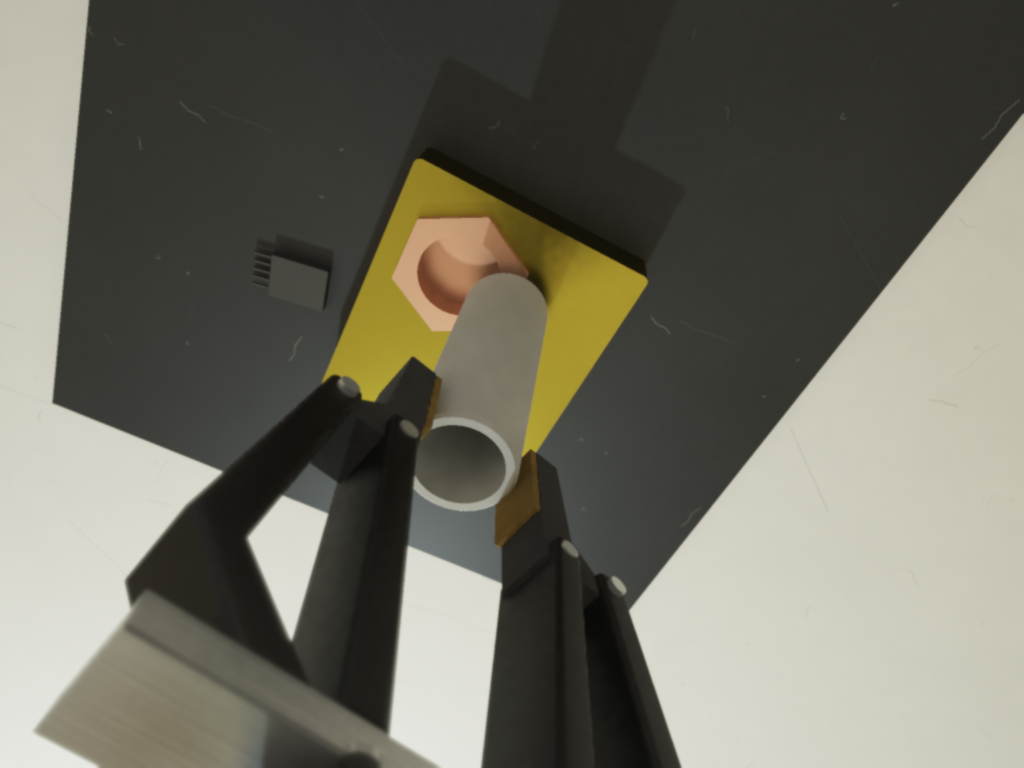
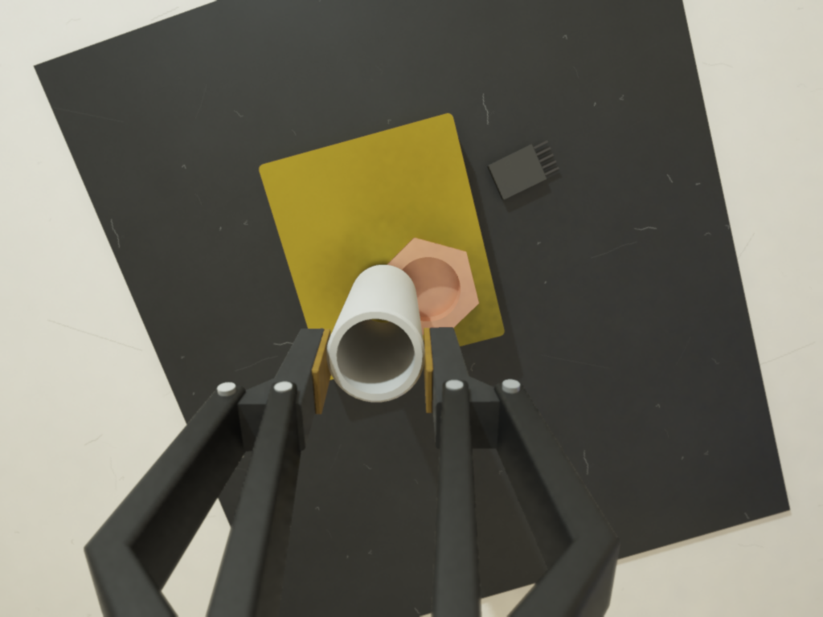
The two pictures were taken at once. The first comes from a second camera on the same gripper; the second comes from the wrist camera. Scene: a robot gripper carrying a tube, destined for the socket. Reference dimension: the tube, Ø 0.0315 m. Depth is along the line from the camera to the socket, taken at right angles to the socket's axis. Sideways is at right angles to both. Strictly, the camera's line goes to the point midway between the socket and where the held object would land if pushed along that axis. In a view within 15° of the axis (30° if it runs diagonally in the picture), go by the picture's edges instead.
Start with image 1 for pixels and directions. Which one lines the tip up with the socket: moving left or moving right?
left
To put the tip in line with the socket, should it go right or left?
left
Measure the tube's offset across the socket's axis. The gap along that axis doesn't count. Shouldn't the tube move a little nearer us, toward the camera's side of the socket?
Yes
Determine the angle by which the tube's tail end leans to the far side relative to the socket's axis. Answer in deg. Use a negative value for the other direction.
-1
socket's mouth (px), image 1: (458, 277)
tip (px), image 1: (505, 312)
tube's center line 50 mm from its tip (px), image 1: (485, 378)
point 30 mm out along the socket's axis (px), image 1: (442, 311)
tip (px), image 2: (383, 297)
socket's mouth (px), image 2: (427, 289)
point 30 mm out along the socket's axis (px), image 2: (430, 301)
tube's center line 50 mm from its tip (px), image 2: (380, 322)
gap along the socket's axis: 4.1 mm
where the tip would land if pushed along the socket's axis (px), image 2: (384, 295)
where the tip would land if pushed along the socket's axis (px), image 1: (506, 308)
